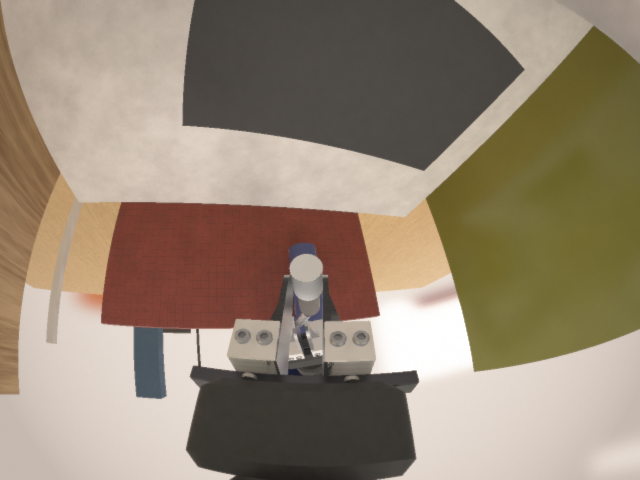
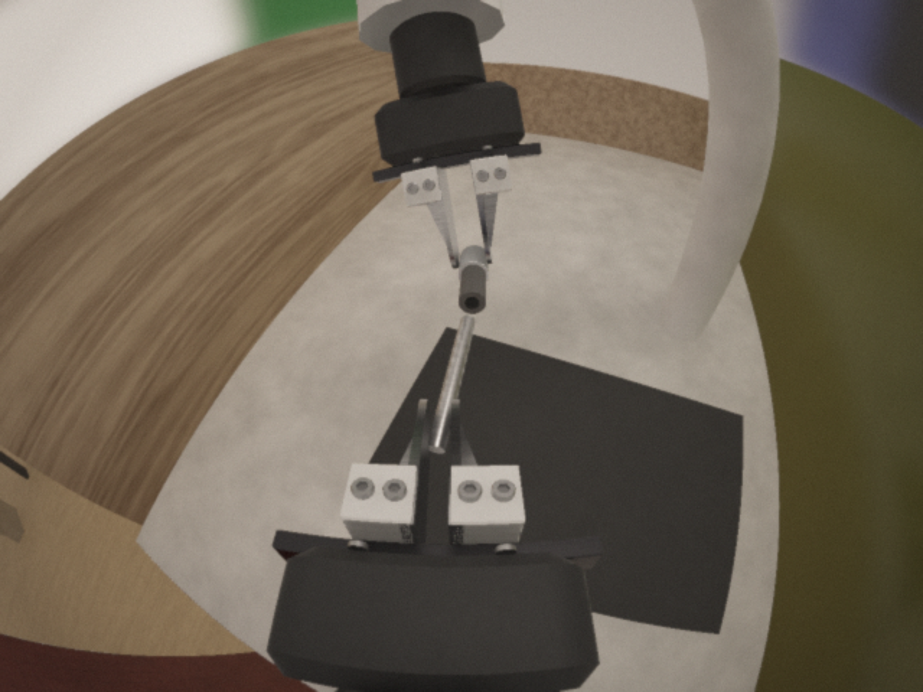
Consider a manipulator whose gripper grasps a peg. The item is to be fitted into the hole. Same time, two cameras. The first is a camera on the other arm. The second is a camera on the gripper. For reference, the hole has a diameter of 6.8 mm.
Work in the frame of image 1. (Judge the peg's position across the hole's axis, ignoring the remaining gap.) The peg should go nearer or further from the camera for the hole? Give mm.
Nearer, 1.1 mm.
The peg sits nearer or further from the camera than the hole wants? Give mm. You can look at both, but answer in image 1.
Further, 1.1 mm.
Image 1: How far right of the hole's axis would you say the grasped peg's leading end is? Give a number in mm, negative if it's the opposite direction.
-1.5
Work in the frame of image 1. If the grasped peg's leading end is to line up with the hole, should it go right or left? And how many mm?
1.5 mm right
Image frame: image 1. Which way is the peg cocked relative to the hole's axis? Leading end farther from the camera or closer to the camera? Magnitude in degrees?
12 degrees closer
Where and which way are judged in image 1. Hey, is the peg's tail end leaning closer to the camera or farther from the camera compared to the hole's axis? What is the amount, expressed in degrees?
12 degrees farther
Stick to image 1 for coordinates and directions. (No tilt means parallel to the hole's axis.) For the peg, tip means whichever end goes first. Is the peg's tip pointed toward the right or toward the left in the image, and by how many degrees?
Toward the right, 9°
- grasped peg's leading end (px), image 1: [308, 312]
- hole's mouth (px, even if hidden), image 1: [309, 306]
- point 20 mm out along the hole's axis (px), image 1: [310, 317]
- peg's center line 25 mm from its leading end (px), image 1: [303, 318]
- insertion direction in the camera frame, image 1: [0.00, -0.60, -0.80]
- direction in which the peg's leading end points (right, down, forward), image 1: [0.19, -0.43, -0.89]
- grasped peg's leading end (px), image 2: [468, 320]
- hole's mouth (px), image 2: [472, 303]
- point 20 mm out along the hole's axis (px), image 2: [470, 329]
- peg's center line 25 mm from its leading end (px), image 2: [456, 367]
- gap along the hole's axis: 11.8 mm
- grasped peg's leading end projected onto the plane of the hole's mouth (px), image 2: [469, 305]
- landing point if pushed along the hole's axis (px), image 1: [307, 305]
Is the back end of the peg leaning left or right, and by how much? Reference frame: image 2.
Left, 8°
